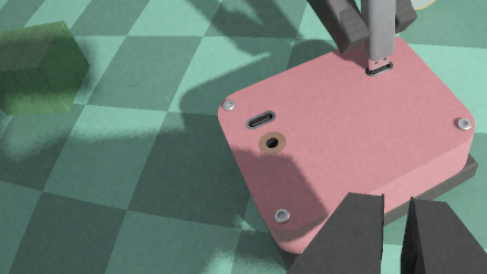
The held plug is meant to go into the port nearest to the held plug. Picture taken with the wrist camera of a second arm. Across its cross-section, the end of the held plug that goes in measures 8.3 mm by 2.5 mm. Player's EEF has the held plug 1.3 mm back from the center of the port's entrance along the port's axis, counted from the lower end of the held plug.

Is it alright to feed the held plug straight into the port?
Yes. It's lined up and straight, so push it straight in.

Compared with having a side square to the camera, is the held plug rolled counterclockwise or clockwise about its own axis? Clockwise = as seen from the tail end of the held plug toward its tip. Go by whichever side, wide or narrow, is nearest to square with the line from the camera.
Counterclockwise

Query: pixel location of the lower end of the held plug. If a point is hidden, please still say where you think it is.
(378, 65)

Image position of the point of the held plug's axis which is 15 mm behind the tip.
(378, 34)
